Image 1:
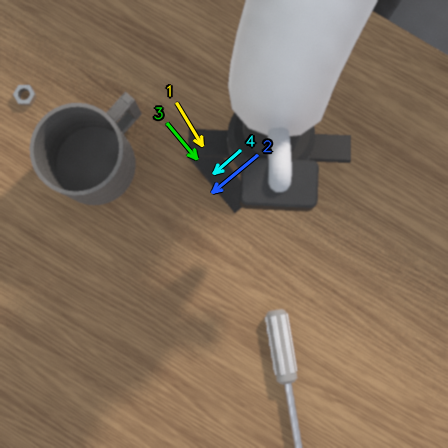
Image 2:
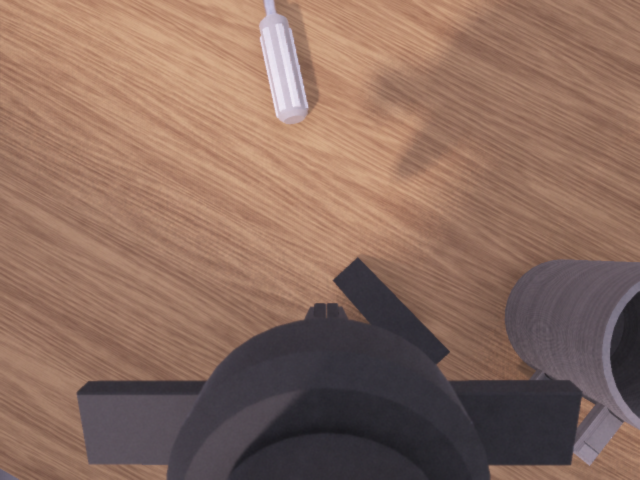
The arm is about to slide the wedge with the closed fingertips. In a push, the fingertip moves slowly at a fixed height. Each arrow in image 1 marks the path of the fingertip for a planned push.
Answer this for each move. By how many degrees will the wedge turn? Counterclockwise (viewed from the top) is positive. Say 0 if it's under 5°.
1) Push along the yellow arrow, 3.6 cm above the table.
0
